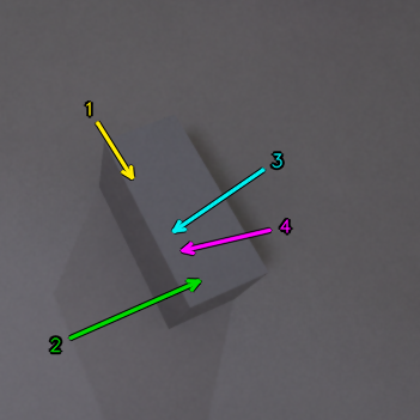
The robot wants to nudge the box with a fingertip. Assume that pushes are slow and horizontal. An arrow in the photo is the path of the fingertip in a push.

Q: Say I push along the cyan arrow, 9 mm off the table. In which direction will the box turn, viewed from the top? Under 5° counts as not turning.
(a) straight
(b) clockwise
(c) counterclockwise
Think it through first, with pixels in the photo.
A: The push goes from (263, 169) to (174, 230).
In the photo, it goes mostly left.
The center of mass is at (171, 223). Projected to the push's height, it's at (166, 233).
The push's line passes through the center of mass.
Pushing left, through the center of mass, slides it with almost no turn.
Answer: a
